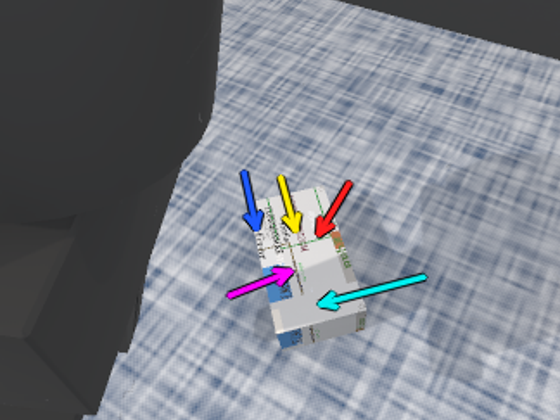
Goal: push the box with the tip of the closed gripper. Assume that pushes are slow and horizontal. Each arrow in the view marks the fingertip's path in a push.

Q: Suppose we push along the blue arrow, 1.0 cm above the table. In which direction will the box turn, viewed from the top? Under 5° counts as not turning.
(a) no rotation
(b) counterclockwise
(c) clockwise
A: b
